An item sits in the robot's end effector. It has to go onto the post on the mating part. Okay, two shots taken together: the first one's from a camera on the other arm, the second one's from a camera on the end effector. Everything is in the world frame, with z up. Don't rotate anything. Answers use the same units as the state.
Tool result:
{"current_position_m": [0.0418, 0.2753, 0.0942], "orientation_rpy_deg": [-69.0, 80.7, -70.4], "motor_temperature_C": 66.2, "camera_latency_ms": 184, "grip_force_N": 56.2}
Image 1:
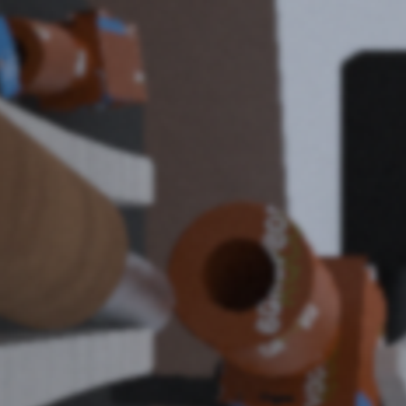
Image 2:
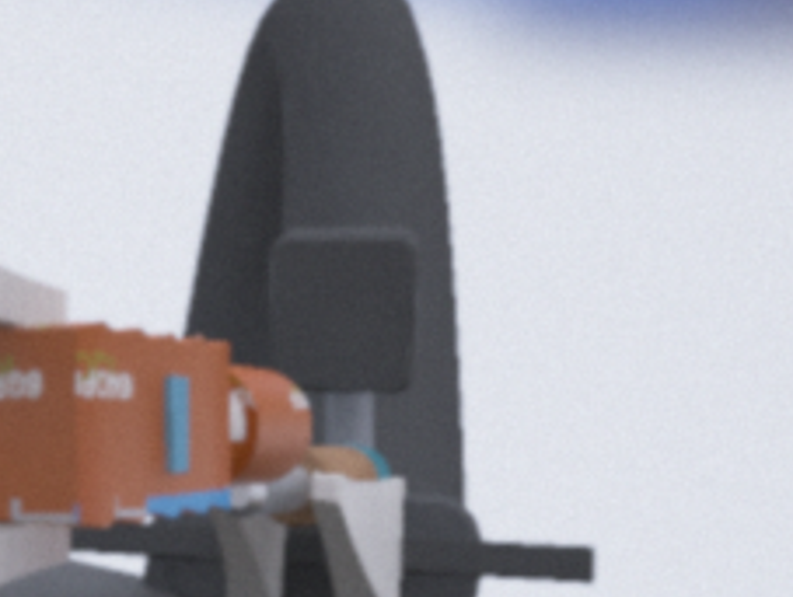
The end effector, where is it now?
[0.0418, 0.2753, 0.0942]
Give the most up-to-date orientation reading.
[-69.0, 80.7, -70.4]
